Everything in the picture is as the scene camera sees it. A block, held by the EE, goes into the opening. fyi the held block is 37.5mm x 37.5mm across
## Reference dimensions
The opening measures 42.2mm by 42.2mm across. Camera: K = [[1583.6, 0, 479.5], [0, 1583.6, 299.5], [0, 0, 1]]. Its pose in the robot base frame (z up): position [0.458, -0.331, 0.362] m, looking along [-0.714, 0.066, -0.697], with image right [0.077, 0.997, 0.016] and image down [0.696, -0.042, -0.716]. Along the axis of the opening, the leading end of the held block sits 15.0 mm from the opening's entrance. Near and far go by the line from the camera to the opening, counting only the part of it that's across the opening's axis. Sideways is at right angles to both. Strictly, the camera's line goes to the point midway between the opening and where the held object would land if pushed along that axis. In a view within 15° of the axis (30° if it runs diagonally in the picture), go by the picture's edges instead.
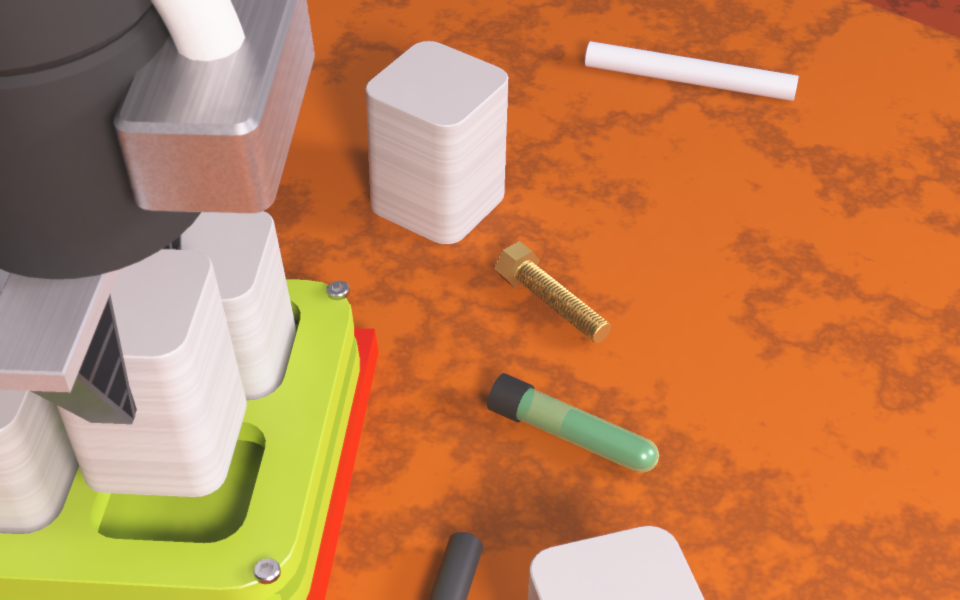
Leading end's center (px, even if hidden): [167, 440]
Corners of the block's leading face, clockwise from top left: [119, 386], [250, 391], [219, 497], [79, 491]
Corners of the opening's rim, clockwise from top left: [125, 416], [272, 422], [238, 544], [81, 537]
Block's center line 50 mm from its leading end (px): [125, 303]
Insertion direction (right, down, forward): [0.07, 0.72, 0.69]
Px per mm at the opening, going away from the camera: 2.8
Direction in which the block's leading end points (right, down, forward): [0.07, 0.72, 0.69]
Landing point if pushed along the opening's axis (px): [178, 476]
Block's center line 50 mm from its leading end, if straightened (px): [125, 303]
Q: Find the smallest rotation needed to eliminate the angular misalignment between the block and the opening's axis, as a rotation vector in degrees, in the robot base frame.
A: [0, 0, 0]
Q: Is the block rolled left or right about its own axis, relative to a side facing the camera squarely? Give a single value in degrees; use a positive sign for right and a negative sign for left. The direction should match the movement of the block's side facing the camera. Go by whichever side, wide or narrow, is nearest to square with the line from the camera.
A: -27
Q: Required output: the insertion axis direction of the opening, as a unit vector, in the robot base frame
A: [0.02, 0.08, -1.00]
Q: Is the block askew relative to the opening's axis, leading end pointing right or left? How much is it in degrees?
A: 0°
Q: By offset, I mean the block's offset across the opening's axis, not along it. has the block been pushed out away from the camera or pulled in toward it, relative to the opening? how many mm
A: pushed out away from the camera, 1 mm
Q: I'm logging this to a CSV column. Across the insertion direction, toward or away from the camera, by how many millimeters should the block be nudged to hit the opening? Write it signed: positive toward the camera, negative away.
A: 1
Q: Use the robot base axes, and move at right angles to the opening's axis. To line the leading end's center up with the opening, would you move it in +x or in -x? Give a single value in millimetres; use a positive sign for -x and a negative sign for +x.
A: -1
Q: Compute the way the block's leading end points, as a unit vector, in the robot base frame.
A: [0.01, 0.08, -1.00]
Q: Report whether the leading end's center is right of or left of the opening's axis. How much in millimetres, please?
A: 0 mm
